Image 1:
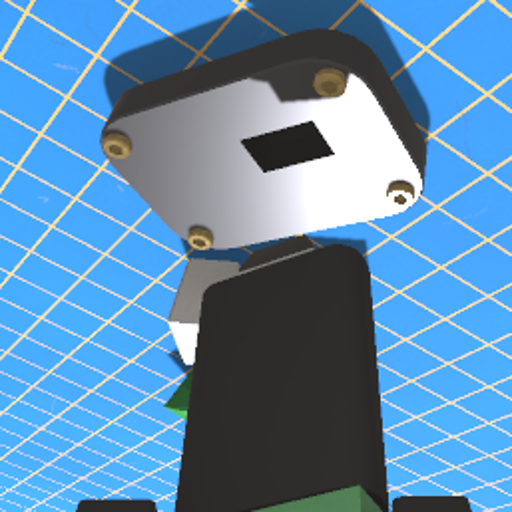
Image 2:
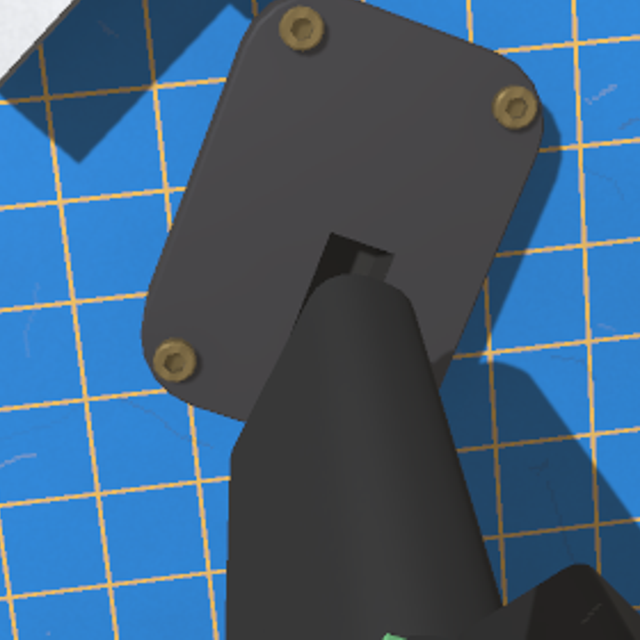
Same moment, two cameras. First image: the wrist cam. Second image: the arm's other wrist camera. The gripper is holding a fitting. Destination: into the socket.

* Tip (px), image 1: (285, 252)
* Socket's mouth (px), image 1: (287, 147)
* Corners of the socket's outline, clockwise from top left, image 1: (239, 140), (312, 120), (335, 154), (263, 172)
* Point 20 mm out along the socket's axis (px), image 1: (263, 237)
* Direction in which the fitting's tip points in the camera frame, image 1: [-0.01, -0.63, 0.77]
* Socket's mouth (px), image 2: (341, 297)
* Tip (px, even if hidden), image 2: (315, 349)
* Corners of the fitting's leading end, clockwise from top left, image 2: (311, 305), (355, 321), (318, 391), (275, 375)
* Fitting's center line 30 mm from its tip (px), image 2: (342, 594)
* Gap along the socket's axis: 18.6 mm
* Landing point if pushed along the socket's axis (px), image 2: (295, 285)
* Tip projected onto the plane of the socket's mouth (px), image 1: (305, 169)
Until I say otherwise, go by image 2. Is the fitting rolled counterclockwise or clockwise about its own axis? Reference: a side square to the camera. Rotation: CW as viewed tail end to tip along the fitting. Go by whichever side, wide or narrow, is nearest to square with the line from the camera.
Clockwise
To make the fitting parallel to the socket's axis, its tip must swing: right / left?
Left
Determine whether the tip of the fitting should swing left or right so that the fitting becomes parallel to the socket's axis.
Left
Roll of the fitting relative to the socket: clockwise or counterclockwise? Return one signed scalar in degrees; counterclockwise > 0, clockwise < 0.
-2
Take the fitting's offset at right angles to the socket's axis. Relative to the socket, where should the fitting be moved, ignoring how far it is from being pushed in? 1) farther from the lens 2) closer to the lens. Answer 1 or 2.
1
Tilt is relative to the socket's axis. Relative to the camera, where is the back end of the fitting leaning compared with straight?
Away from the camera
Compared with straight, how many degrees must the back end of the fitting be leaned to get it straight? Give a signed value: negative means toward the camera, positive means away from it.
-9°
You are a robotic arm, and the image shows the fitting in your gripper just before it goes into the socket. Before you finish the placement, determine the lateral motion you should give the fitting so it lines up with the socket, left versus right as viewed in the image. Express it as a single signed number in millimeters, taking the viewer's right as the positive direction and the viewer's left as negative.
+4.8 mm
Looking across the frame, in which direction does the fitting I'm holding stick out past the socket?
To the left.
